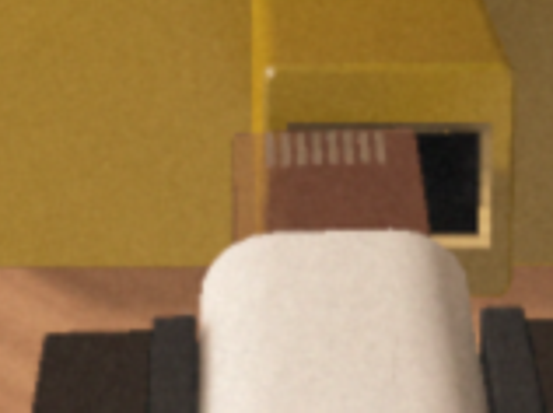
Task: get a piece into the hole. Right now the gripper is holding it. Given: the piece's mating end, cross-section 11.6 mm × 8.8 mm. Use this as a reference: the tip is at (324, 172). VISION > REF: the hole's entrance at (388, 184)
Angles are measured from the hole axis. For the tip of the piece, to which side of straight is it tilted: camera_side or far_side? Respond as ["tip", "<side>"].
["tip", "camera_side"]
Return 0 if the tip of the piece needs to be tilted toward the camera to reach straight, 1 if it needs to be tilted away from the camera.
1
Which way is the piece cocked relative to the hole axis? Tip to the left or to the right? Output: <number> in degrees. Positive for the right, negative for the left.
+3
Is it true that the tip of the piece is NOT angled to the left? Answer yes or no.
yes
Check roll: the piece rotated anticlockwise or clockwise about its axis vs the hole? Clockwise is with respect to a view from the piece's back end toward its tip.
anticlockwise
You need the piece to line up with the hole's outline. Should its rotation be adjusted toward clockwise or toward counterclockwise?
It should be adjusted toward clockwise.
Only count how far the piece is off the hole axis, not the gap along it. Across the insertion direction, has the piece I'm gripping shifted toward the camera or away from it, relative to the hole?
It has shifted toward the camera.
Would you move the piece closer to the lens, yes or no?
No
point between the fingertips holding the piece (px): (339, 395)
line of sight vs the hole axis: 24 degrees
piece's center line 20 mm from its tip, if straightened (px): (344, 321)
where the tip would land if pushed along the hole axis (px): (323, 165)
